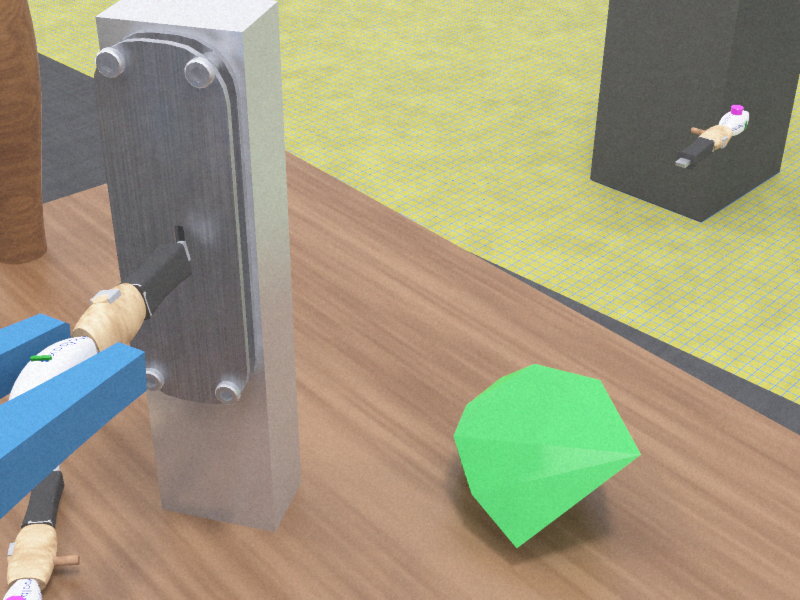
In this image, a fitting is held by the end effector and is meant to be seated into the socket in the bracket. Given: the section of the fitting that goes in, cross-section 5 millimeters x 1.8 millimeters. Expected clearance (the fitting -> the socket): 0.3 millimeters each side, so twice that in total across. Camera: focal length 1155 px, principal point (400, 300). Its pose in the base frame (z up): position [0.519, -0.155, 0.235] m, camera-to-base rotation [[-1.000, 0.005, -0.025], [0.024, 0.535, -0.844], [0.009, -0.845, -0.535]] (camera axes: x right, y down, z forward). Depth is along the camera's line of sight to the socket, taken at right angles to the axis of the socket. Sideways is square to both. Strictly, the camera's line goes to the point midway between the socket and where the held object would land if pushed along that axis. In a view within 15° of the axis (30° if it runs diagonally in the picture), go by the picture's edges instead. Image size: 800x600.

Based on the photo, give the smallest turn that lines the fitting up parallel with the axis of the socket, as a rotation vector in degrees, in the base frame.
[-4, 1, 0]
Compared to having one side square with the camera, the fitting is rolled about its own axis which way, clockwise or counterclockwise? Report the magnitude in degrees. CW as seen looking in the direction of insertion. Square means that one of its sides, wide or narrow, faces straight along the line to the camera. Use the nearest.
clockwise, 34°
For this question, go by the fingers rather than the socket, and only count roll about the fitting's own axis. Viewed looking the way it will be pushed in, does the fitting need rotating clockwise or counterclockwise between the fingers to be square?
clockwise
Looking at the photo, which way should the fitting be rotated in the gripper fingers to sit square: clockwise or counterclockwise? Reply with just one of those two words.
clockwise
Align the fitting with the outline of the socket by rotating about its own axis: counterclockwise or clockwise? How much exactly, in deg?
clockwise, 14°
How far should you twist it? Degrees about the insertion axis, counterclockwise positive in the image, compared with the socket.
-14
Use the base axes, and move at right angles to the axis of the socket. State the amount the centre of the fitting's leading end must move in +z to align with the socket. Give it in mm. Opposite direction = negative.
1.4
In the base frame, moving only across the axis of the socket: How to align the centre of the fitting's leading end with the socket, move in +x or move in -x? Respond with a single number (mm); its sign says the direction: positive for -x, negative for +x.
-2.7
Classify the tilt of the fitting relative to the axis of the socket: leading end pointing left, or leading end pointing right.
right
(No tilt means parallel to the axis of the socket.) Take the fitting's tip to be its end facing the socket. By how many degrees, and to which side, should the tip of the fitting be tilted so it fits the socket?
2° to the left
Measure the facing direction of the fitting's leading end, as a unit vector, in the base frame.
[-0.28, -0.96, -0.07]
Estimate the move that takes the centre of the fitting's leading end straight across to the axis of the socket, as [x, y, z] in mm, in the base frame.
[2.7, -0.8, 1.4]
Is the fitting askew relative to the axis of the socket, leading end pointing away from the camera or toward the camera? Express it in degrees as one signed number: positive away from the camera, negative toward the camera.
3
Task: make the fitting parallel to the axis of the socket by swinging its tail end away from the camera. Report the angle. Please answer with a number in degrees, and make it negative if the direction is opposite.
3
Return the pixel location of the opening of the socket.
(179, 236)
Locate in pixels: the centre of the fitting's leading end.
(184, 250)
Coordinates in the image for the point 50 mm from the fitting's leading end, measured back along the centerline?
(81, 353)
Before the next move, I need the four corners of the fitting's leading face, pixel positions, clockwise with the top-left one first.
(178, 240), (185, 240), (190, 259), (184, 259)
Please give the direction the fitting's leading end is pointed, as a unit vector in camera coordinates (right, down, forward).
[0.26, -0.45, 0.85]
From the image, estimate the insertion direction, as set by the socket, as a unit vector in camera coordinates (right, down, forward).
[0.26, -0.51, 0.82]
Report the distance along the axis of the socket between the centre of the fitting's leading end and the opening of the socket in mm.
3.5 mm
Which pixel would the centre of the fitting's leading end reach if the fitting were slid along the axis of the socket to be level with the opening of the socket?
(190, 243)
